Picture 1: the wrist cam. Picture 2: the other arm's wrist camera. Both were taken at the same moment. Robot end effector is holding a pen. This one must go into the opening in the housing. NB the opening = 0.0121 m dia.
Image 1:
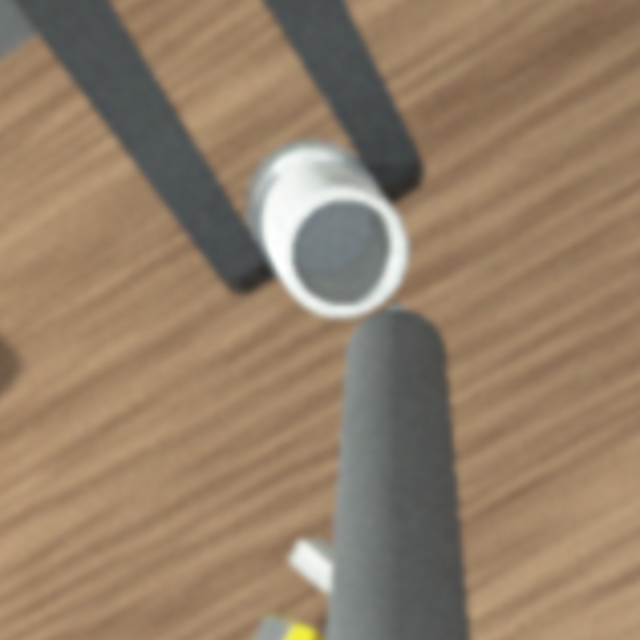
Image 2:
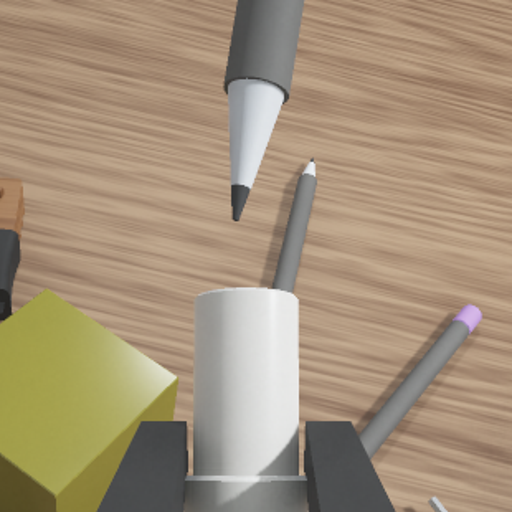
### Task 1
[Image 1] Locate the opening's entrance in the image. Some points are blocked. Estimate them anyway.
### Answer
x=344, y=253
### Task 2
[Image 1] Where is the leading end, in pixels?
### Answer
x=396, y=306
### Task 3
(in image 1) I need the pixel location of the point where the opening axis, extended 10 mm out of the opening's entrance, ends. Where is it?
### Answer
x=355, y=268
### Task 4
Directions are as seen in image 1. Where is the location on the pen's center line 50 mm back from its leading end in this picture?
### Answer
x=397, y=454
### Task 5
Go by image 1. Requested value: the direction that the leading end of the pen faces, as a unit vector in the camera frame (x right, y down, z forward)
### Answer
[0.01, -0.43, 0.90]
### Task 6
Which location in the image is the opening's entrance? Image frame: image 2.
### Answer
x=246, y=297
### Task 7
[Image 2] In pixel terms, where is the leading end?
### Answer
x=235, y=220
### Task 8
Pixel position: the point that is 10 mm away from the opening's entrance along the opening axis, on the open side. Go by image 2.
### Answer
x=246, y=228
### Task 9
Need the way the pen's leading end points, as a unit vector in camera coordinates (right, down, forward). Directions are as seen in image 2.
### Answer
[-0.16, 0.99, -0.07]
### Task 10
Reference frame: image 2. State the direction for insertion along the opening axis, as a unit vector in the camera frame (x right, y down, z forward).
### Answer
[0.00, 1.00, -0.08]
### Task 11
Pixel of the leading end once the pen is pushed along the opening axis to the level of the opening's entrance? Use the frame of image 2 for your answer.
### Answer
x=235, y=305
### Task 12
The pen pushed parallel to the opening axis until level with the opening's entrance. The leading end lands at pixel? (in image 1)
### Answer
x=380, y=286
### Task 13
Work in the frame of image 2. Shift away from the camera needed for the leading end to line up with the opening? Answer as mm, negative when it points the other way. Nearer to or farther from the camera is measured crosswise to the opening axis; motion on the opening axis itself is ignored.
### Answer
-5.3
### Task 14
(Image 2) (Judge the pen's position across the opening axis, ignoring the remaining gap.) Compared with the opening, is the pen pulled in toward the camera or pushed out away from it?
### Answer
Pushed out
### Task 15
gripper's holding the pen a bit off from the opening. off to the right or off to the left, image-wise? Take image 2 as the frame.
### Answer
to the left
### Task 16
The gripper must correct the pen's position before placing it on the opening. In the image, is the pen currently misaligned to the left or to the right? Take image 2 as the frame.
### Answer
To the left
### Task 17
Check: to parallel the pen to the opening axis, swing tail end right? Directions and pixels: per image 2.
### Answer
no
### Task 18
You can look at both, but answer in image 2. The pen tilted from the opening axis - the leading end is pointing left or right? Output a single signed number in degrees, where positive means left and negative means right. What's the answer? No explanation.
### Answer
9
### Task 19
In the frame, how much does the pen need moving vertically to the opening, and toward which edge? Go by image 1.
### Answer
3.8 mm, toward the top edge
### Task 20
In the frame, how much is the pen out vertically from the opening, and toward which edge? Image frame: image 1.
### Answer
3.8 mm, toward the bottom edge
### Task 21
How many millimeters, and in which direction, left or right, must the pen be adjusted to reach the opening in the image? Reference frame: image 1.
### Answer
4.1 mm, left
